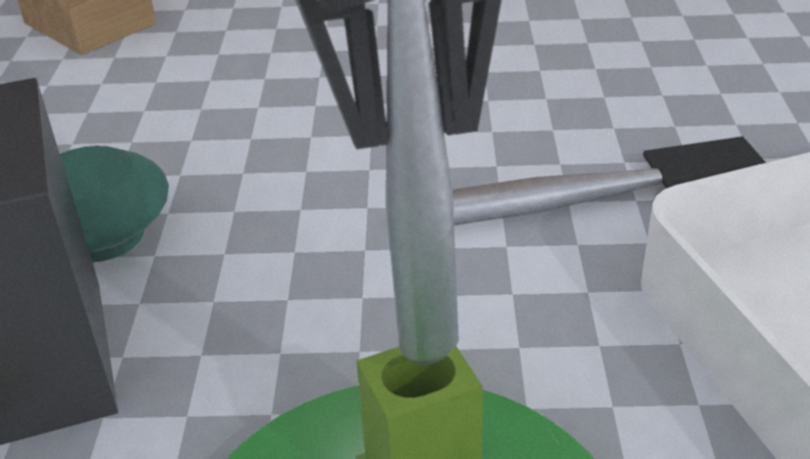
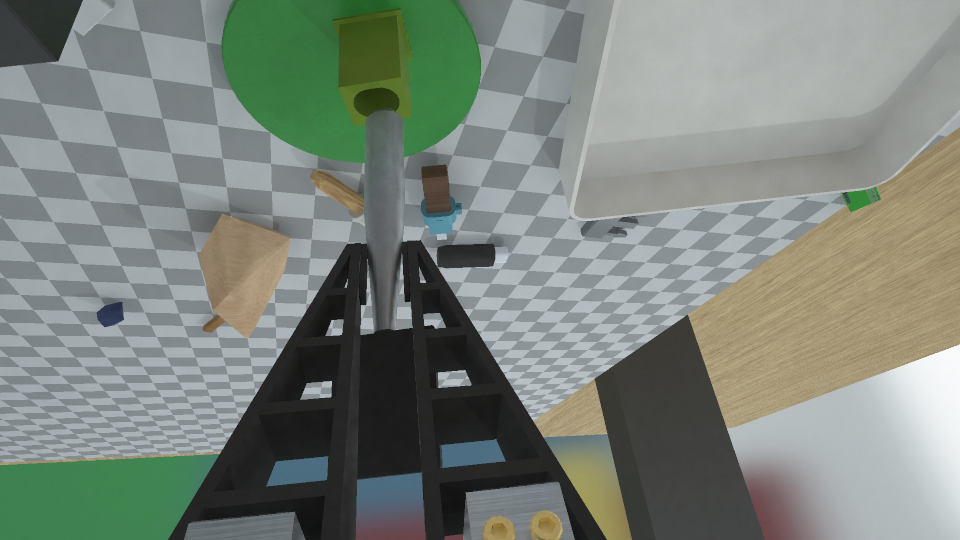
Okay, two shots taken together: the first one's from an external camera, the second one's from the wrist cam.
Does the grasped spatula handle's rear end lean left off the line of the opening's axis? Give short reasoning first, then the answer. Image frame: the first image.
Leading end at [429, 353]
50 mm back along its center line: [417, 174]
If it were straight, that would be at [424, 172]
The difference has a component of 7.1 px left
At about 5.12 px/mm, that's 7.1 / 5.12 = 1.4 mm
Its rear end leans asin(1.4 / 50) = 2° that way, so its leading end points right
Answer: yes
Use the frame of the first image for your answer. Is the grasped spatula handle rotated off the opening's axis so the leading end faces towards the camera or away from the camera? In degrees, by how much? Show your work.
Leading end at [429, 353]
50 mm back along its center line: [417, 174]
If it were straight, that would be at [424, 172]
The difference has a component of 1.7 px towards the camera
At about 2.94 px/mm, that's 1.7 / 2.94 = 0.6 mm
Its rear end leans asin(0.6 / 50) = 1° that way, so its leading end points away from the camera
Answer: away, 1 deg
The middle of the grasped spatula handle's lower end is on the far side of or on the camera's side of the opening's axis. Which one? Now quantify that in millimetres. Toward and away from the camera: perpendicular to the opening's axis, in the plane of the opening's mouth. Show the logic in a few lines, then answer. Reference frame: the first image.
The first image: leading end at [429, 353], opening at [418, 372]
The second image: leading end at [384, 114], opening at [376, 103]
Let g be the gap along the axis, d the offset away from the first image's camera, and s the offset to the right in the first image
s ≈ 2.7 mm
In the first image it looks 4.2 mm out along the axis: 0.69 g + 0.72 d - 0.01 s = 4.2
In the second image it looks 4.0 mm out along the axis: 0.68 g - 0.73 d + 0.11 s = 4.0
Solving: g = 5.8 mm, d = 0.3 mm
Answer: far side, 0.3 mm
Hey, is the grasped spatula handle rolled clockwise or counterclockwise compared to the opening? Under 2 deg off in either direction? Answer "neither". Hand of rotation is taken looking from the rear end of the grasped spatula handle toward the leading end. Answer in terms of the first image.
counterclockwise
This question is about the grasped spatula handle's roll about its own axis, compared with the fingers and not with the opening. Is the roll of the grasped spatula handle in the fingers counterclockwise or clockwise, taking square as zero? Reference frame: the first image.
counterclockwise
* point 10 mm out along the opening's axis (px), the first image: [417, 341]
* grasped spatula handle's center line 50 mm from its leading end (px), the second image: [384, 224]
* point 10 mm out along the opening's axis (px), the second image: [377, 122]
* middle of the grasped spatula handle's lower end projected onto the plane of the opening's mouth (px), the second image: [384, 103]
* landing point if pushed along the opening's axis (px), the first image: [430, 371]
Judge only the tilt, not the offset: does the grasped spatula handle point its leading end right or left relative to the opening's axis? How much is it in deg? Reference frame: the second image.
right, 2 deg
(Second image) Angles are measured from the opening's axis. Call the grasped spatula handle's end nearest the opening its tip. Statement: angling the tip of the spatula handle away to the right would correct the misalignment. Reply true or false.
false
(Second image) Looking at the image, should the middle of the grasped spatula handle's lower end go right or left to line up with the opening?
left
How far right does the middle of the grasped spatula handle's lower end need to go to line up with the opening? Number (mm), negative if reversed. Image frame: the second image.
-2.8
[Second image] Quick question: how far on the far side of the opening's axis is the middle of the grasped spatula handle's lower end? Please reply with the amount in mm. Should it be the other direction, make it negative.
+0.1
